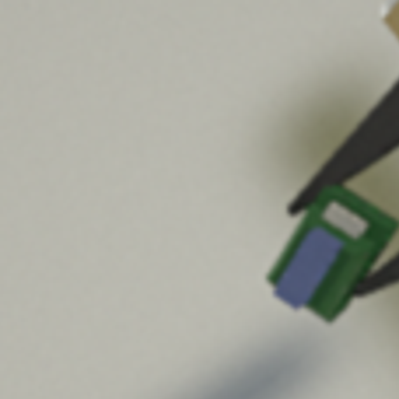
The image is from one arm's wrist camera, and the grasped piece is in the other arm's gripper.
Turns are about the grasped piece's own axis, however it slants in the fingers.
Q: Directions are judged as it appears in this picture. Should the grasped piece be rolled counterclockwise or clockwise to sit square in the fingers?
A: Clockwise

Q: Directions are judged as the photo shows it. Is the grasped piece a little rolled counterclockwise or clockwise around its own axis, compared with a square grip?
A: Counterclockwise

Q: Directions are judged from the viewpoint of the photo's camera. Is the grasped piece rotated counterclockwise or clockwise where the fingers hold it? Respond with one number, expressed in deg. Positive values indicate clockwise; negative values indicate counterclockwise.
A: -19

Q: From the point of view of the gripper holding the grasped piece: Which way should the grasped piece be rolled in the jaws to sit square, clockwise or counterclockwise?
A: Counterclockwise
